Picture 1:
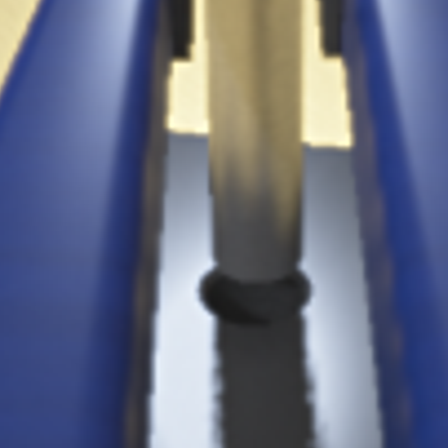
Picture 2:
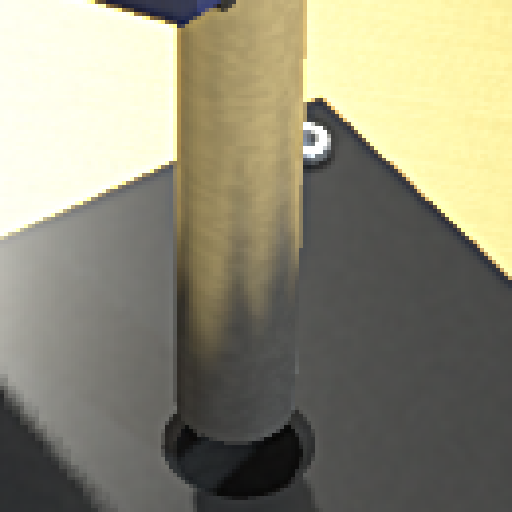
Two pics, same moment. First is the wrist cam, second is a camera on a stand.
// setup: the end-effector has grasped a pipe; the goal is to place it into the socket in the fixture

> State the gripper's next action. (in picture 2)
It's lined up and straight, so slide it straight in.
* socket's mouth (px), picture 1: [254, 290]
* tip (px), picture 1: [257, 254]
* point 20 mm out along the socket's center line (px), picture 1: [252, 155]
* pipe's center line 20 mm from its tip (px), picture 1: [255, 113]
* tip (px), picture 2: [235, 399]
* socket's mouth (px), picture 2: [238, 443]
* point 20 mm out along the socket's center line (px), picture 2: [241, 277]
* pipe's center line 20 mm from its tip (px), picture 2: [238, 229]
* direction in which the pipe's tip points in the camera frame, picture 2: [0.01, 0.74, 0.67]
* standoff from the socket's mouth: 5.6 mm
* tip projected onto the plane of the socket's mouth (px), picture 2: [235, 444]
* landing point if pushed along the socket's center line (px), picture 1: [257, 290]
